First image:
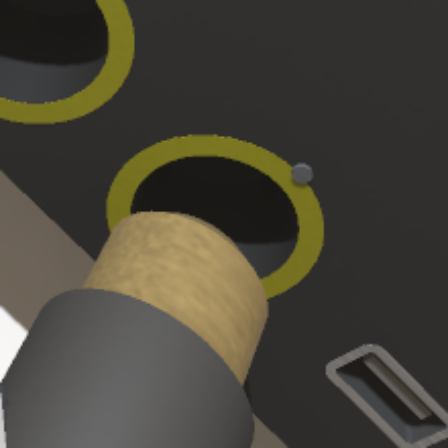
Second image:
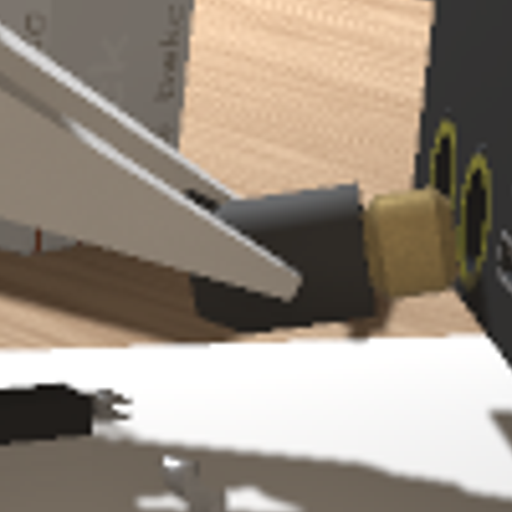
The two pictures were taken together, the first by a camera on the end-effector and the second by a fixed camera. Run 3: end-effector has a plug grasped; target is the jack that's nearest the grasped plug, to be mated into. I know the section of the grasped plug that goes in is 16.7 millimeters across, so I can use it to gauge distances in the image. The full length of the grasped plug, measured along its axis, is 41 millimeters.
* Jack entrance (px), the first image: (213, 222)
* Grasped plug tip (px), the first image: (194, 259)
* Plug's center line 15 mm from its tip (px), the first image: (135, 392)
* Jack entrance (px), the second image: (474, 220)
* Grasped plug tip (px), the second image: (455, 237)
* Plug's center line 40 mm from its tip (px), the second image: (202, 273)
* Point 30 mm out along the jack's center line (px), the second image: (285, 206)
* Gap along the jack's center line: 2.8 mm
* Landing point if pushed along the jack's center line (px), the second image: (472, 238)
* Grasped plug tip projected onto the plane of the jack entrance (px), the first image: (196, 237)
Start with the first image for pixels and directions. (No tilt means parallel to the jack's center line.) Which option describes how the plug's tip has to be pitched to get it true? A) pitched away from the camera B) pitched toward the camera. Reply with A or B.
A
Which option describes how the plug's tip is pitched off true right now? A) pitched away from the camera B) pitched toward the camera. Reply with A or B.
B
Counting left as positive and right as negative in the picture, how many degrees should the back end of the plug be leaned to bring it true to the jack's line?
-16°
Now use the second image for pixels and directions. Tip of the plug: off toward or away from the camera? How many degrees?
Toward, 12°
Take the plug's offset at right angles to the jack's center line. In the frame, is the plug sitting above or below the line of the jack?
Below
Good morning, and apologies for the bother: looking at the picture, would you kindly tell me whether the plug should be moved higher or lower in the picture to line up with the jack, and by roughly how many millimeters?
Higher, by 2.8 mm
